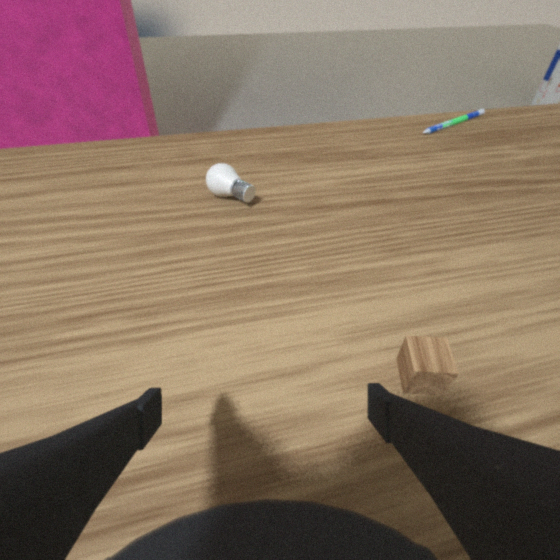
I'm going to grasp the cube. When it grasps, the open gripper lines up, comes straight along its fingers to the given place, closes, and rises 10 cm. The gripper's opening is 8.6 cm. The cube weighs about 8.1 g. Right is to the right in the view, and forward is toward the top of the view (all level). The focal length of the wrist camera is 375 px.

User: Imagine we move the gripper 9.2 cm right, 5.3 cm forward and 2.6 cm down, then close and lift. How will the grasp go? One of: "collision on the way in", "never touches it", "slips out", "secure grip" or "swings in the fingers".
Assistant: secure grip

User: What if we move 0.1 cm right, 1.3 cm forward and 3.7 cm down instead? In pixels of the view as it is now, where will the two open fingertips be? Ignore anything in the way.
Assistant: (183, 416) and (351, 412)

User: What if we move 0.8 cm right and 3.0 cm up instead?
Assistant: (169, 367) and (404, 362)

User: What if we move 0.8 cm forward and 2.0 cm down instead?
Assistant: (174, 409) and (356, 405)

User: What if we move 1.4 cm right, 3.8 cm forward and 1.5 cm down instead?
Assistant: (211, 351) and (376, 348)
